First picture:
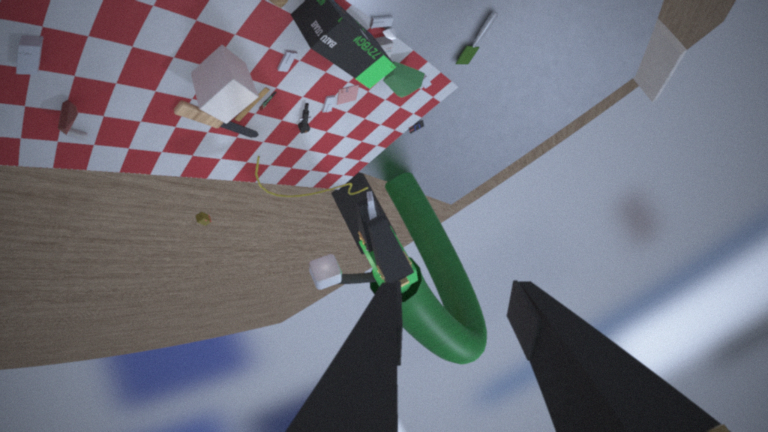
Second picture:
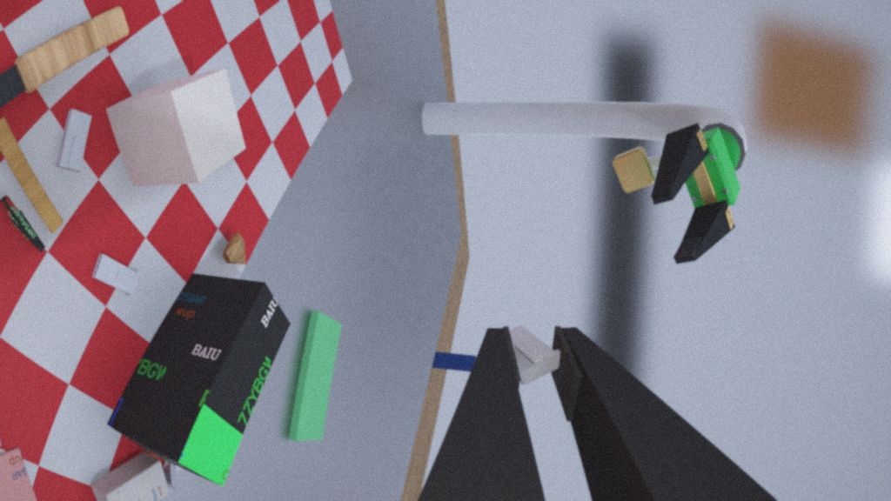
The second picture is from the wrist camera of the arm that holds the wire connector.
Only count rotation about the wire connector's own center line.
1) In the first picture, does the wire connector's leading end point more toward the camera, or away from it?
toward
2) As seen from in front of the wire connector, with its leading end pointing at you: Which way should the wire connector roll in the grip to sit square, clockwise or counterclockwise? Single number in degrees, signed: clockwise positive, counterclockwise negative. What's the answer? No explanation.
-21
